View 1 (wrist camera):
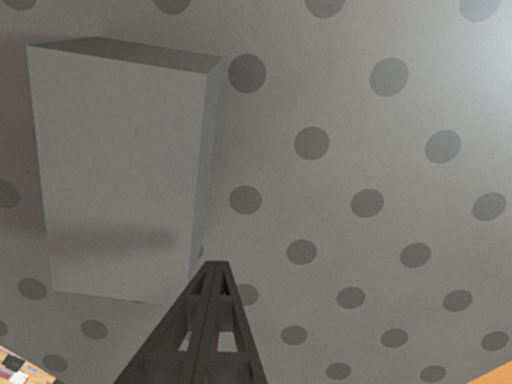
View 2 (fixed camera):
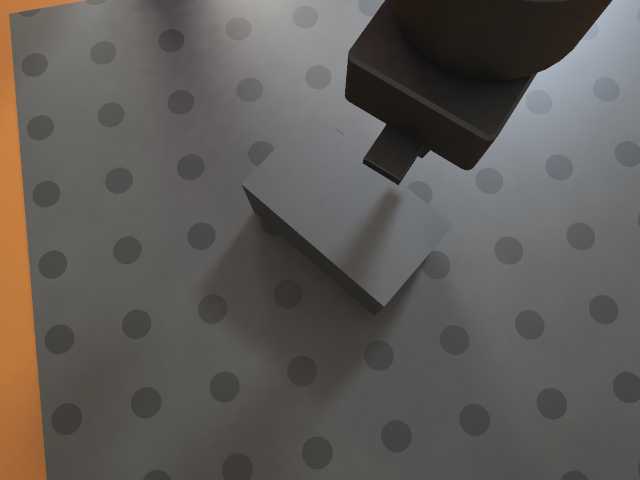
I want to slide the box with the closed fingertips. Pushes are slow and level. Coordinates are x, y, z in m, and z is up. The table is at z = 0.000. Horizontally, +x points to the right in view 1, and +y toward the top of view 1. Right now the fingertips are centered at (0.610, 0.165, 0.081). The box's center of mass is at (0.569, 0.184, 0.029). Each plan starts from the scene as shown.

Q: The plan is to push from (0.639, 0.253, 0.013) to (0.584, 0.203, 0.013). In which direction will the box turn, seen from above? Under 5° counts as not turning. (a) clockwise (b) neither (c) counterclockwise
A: c

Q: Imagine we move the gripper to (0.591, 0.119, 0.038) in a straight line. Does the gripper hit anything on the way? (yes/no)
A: yes

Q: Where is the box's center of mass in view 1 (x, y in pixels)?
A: (140, 170)

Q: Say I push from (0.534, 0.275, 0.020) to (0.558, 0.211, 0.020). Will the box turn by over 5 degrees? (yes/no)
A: no

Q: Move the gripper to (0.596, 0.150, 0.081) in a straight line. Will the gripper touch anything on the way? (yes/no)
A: no

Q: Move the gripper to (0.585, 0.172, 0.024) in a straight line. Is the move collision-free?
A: No

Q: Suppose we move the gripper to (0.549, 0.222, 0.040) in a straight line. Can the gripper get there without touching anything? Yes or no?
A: No
